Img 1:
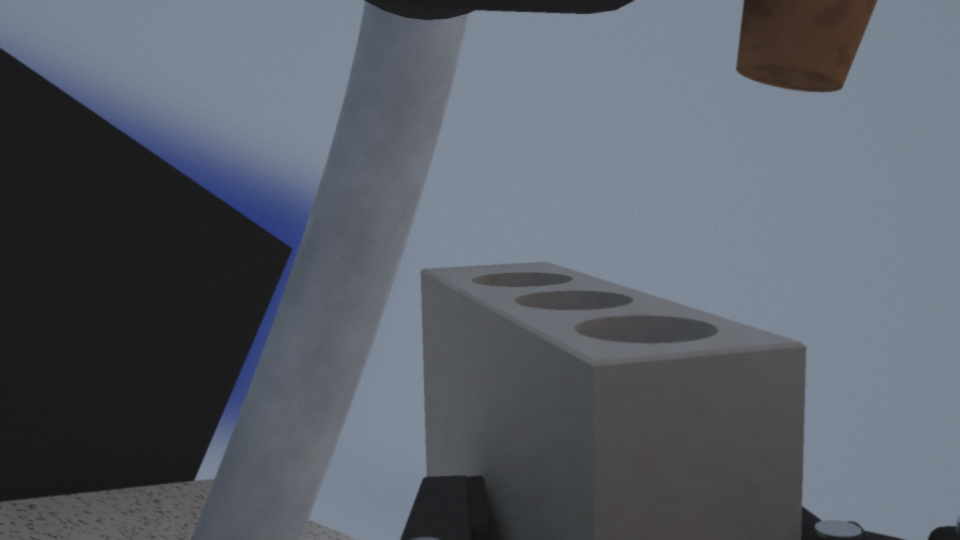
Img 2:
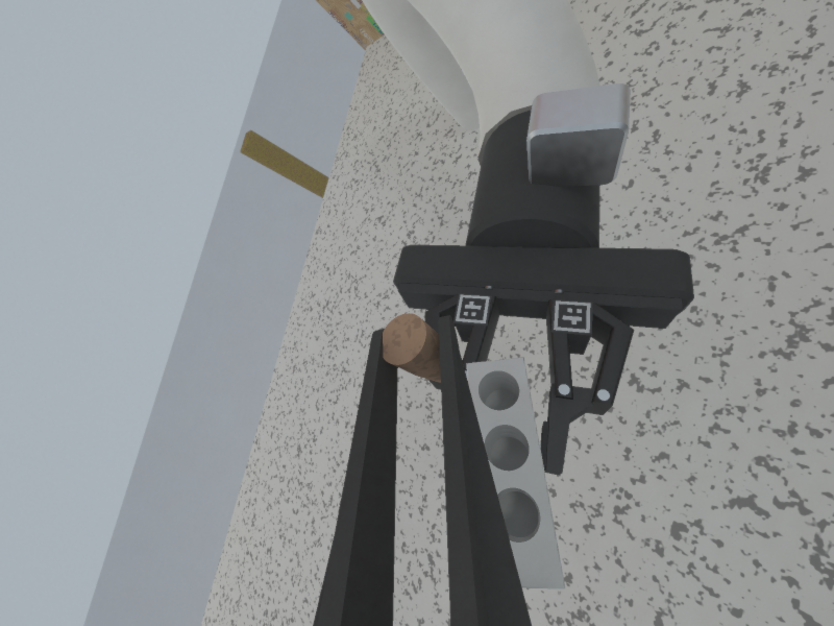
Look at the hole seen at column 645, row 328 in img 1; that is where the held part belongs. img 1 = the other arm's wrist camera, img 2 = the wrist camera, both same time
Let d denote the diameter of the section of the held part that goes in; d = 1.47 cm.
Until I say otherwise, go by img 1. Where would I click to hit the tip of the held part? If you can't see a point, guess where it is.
(788, 78)

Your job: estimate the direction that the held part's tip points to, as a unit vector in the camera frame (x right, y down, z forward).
[-0.23, 0.97, 0.05]

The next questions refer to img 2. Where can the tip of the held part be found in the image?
(443, 365)

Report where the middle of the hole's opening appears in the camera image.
(498, 390)

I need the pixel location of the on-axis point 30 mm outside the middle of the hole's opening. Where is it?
(491, 362)

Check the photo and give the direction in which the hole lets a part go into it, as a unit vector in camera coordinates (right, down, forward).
[0.27, 0.47, 0.84]

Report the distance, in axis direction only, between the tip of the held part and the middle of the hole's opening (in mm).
27

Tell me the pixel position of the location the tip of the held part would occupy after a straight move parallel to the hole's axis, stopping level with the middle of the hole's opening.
(457, 389)

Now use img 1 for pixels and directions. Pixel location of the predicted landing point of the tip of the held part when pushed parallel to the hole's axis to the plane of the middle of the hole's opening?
(782, 320)

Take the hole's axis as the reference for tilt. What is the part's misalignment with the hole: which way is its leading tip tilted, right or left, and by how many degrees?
Left, 13 degrees

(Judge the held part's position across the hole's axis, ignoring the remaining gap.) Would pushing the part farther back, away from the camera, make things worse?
Yes

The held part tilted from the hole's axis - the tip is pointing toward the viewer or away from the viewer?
toward

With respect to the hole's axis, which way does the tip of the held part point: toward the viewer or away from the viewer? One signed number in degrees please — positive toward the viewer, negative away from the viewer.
8
